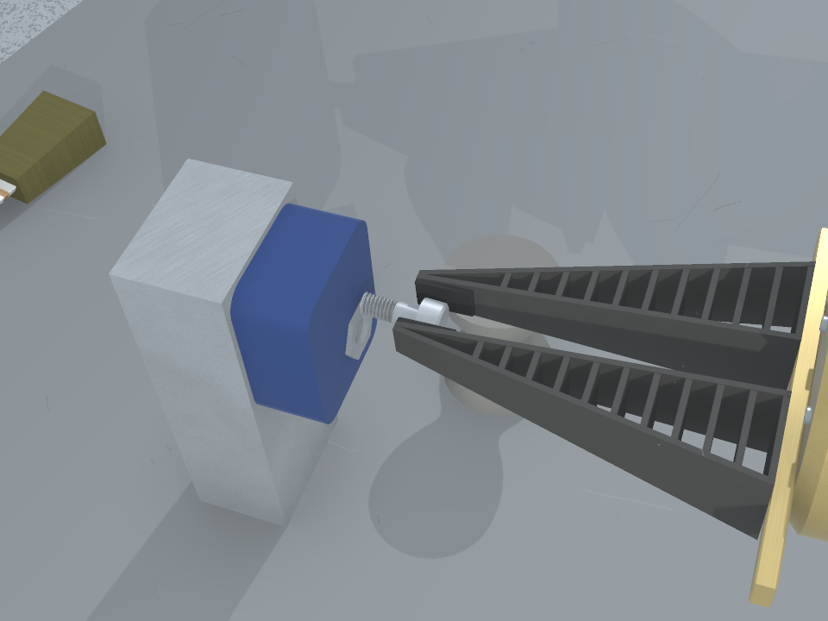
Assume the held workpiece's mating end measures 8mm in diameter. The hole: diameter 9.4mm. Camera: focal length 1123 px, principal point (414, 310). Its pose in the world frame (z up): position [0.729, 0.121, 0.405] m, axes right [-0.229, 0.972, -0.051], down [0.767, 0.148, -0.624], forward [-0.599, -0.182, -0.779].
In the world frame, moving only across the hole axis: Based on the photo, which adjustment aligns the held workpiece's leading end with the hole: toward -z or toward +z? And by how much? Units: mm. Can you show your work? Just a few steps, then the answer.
Move toward the bottom of the picture ≈ 9.3 mm, along [0.81, -0.09, -0.58]
Move further from the camera ≈ 11.4 mm, along [-0.57, 0.07, -0.82]
z: 9.3 × -0.58 + 11.4 × -0.82 = -14.7 mm
Answer: -z, 14.7 mm
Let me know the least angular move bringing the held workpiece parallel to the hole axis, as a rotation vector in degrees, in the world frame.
[3, 0, 0]
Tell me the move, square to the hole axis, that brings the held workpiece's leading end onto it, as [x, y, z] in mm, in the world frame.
[1.0, -0.1, -14.7]
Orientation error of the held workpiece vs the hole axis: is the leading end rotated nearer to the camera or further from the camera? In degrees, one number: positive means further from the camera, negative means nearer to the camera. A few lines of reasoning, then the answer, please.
Leading end at (363, 302)
20 mm back along its center line: (419, 319)
If it were straight, that would be at (418, 316)
The difference has a component of 0.7 px further from the camera
At about 0.74 px/mm, that's 0.7 / 0.74 = 0.9 mm
Its rear end leans asin(0.9 / 20) = 3° that way, so its leading end points nearer to the camera
Answer: -3
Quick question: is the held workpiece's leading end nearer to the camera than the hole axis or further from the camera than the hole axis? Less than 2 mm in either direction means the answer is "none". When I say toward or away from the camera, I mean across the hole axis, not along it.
nearer
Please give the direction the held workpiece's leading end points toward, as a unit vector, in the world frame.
[-0.12, -0.99, 0.06]
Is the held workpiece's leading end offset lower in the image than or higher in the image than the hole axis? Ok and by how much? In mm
higher, 9.3 mm
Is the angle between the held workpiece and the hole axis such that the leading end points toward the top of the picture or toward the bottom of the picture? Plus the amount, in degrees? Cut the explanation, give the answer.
up, 2°
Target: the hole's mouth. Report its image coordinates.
(362, 330)
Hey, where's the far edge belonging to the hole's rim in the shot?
(365, 331)
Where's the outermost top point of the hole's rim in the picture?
(365, 317)
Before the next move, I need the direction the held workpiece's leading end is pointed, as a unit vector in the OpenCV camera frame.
[-0.94, -0.27, 0.21]
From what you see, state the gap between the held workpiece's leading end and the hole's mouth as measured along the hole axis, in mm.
1.3 mm
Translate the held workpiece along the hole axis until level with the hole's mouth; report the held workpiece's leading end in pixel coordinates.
(359, 301)
